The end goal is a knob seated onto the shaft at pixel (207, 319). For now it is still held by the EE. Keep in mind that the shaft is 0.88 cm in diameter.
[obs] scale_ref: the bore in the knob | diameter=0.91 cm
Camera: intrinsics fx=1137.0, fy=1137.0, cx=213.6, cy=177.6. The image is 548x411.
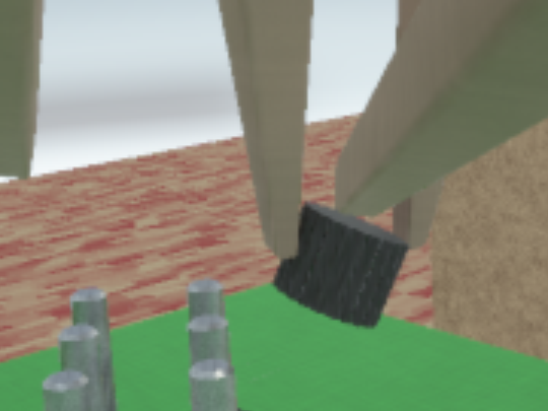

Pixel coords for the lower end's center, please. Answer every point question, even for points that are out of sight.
x=324, y=304

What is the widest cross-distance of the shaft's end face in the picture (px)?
31

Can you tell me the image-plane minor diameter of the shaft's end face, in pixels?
10

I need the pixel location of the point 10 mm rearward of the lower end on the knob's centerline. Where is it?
x=342, y=259

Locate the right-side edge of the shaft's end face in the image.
x=223, y=318

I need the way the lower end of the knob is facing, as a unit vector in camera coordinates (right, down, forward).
[-0.36, 0.92, 0.12]

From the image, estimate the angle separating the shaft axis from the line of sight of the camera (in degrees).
72

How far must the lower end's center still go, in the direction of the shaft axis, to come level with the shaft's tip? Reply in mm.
5.3 mm

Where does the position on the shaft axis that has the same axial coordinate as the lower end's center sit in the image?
x=205, y=295

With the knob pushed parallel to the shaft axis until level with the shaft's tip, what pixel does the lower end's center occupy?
x=325, y=329

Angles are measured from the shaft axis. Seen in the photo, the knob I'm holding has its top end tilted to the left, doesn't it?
No

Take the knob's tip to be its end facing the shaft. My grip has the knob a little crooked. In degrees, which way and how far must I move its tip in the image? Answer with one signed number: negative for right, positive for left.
-25°

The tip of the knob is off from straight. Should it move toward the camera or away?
away

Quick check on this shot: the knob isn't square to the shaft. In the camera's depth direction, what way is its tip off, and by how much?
Toward the camera, 5°

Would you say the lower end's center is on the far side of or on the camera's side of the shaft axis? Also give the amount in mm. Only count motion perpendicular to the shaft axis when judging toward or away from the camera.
10.8 mm to the camera's side

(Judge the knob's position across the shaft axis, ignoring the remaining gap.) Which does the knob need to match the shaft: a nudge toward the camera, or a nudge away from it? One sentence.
It needs a nudge away from the camera.

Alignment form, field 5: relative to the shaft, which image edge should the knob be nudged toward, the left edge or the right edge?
Left edge

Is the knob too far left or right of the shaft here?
right
